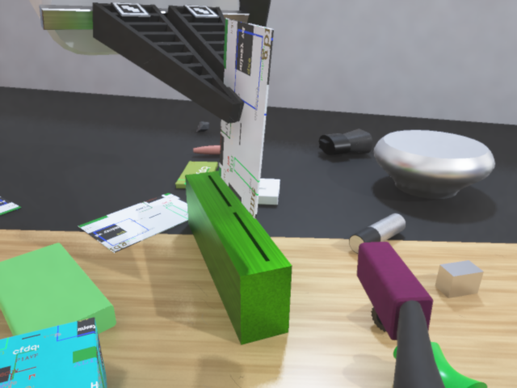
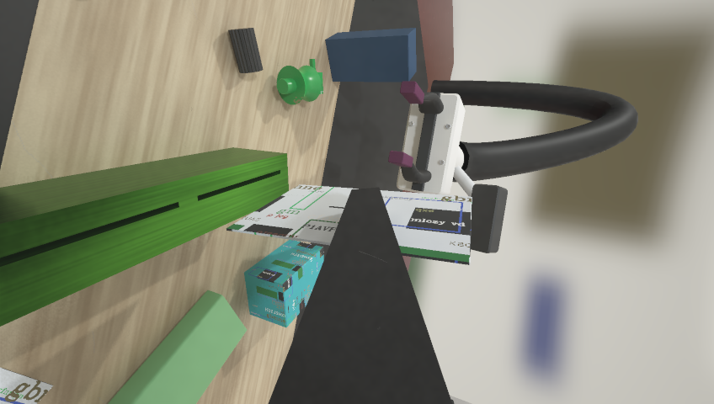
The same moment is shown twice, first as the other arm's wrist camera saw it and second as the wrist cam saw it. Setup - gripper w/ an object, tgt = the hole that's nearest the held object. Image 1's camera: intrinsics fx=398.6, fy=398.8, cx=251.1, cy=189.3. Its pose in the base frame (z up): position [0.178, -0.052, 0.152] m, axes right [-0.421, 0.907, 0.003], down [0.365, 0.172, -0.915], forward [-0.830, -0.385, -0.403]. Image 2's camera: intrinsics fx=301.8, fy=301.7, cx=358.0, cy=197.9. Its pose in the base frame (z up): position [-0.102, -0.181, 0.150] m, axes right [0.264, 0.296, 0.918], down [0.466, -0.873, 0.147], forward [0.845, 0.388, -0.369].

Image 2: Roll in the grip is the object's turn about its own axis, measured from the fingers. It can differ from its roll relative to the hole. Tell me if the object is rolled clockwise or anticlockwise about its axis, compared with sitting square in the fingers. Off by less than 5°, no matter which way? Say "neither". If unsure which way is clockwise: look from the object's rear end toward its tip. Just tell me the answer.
Clockwise

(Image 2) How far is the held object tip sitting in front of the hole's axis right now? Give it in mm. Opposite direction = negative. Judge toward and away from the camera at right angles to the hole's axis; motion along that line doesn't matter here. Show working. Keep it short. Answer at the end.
Image 2: tip at (269, 203), hole at (245, 182)
Image 1: tip at (235, 194), hole at (249, 234)
Let g be the gap along the axis, d the offset away from image 2's camera, and s the offset downward in image 2
s ≈ 7.7 mm
In image 2 it looks 11.2 mm out along the axis: 0.74 g + 0.67 d - 0.02 s = 11.2
In image 1 it looks 21.2 mm out along the axis: 0.86 g - 0.5 d + 0.03 s = 21.2
Solving: g = 20.8 mm, d = -6.1 mm
Final answer: 6.1

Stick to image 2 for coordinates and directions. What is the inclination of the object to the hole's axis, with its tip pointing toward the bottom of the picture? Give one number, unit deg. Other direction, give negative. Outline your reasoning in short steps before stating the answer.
Tip at (269, 203)
50 mm back along its center line: (374, 214)
If it were straight, that would be at (372, 223)
The difference has a component of 9.3 px toward the top of the picture
At about 2.54 px/mm, that's 9.3 / 2.54 = 3.7 mm
Its rear end leans asin(3.7 / 50) = 4° that way, so its tip points toward the bottom of the picture
Final answer: 4

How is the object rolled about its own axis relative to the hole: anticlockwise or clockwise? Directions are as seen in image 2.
Anticlockwise

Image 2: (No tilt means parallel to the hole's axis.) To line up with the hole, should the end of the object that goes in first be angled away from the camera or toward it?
away

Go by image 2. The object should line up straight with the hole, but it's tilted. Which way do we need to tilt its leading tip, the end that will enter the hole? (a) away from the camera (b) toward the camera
a
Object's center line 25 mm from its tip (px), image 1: (238, 151)
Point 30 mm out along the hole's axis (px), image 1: (249, 183)
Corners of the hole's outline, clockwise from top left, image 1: (232, 212), (236, 212), (270, 260), (265, 261)
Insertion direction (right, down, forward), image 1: [0.00, 0.91, 0.40]
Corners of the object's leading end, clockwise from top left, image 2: (228, 226), (298, 185), (298, 186), (228, 228)
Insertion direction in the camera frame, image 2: [-0.92, -0.15, 0.37]
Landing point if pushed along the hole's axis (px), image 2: (233, 196)
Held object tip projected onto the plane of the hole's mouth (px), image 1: (236, 228)
